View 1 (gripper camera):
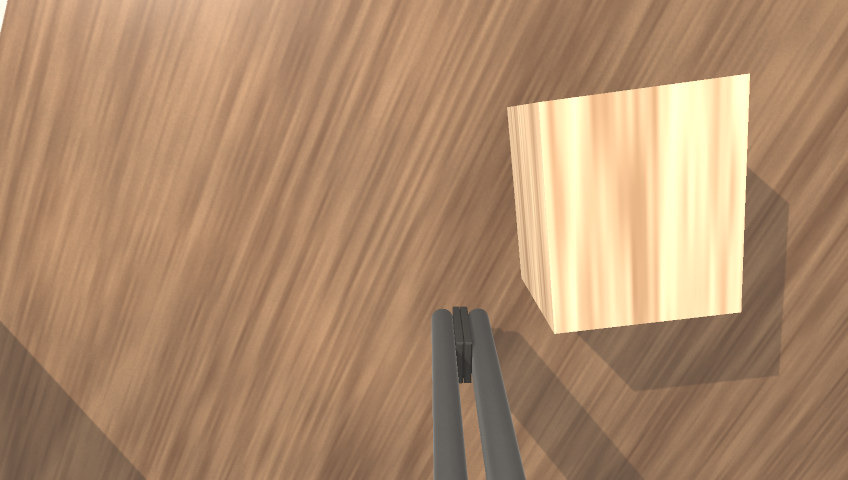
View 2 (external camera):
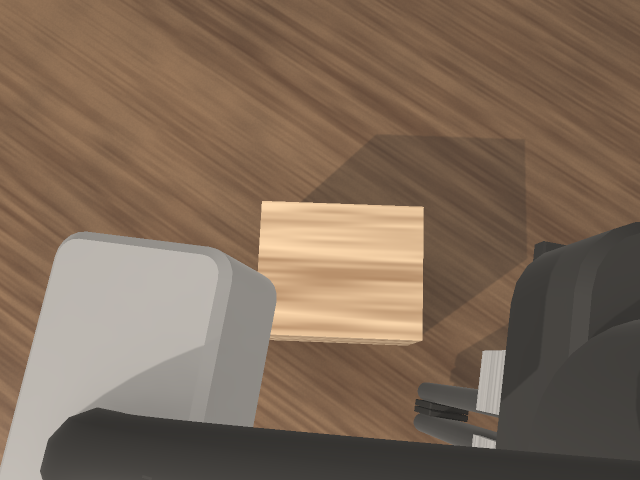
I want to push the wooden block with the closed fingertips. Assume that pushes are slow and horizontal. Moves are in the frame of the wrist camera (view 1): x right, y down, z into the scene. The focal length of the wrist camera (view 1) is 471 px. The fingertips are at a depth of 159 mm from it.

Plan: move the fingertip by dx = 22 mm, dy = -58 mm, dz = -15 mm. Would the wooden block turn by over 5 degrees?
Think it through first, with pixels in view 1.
The push goes from (459, 324) to (536, 144).
In view 1, it goes mostly up.
The center of mass is at (610, 198). Projected to the push's height, it's at (600, 193).
The push's line passes left of the center of mass.
Pushing up, left of the center of mass, turns it clockwise.
Answer: Yes
